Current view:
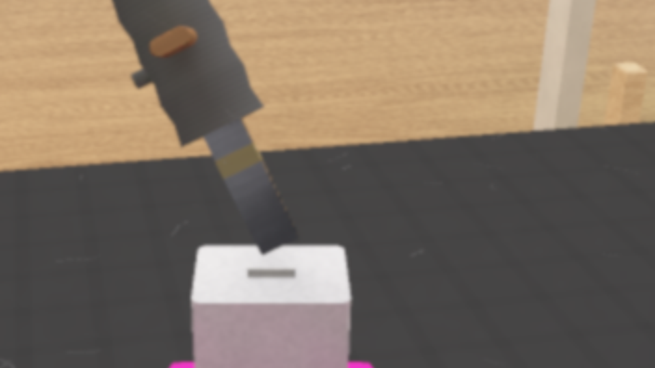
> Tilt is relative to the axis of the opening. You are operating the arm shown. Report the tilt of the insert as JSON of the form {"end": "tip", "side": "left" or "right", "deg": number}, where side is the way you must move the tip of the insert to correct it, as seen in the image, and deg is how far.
{"end": "tip", "side": "left", "deg": 26}
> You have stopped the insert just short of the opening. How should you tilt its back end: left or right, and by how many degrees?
Right, 26°
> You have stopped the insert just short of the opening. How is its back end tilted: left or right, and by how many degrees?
Left, 26°
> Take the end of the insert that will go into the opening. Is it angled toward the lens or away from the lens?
Toward the lens
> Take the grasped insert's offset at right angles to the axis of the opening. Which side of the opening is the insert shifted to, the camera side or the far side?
The far side, 2.4 mm.
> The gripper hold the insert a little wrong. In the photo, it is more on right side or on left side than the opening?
Right side
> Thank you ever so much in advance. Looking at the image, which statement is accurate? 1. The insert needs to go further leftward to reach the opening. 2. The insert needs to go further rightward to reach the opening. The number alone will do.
1
